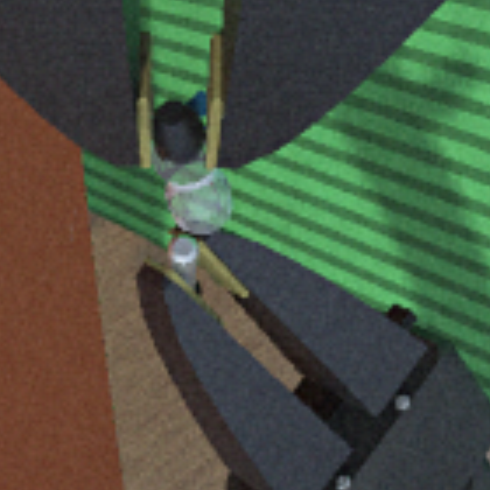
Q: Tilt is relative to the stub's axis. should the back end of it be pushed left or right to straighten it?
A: right
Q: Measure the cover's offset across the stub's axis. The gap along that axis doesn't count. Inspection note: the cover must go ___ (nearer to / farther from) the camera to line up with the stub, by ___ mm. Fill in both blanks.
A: Nearer to, 2.5 mm
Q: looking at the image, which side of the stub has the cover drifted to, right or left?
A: right
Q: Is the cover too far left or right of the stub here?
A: right
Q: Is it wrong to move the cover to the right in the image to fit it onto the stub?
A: Yes
